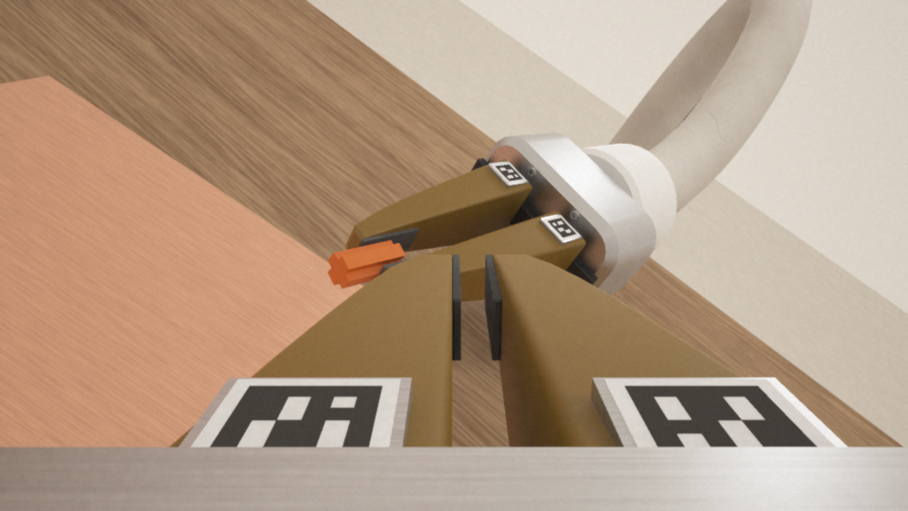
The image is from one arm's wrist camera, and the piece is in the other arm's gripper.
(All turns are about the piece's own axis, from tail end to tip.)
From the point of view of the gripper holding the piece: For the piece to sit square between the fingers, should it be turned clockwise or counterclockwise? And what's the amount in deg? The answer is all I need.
14 deg clockwise
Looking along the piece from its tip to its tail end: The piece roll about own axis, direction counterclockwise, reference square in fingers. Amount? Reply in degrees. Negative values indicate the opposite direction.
-14
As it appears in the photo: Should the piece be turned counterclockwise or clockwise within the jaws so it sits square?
counterclockwise
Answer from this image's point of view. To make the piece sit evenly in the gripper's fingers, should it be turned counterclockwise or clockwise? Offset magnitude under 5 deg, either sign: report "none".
counterclockwise
